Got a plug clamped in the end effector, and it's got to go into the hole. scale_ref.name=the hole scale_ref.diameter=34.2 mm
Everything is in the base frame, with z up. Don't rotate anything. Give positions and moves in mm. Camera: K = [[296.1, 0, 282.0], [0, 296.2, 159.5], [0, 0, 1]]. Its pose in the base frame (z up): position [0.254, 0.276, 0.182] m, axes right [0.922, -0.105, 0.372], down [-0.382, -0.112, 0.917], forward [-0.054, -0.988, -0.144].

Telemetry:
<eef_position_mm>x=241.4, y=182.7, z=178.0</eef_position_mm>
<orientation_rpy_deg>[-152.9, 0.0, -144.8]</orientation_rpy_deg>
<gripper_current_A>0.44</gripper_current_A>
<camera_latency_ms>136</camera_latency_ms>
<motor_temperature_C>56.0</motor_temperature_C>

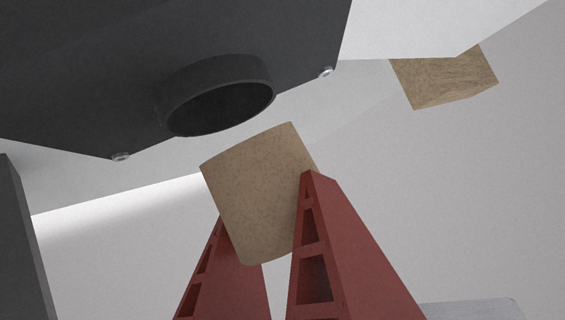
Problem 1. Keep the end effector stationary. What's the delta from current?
x=0.0, y=0.0, z=0.0
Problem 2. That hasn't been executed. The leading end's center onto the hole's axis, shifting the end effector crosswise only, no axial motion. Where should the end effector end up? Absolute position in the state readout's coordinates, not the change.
x=238.5, y=184.5, z=178.0
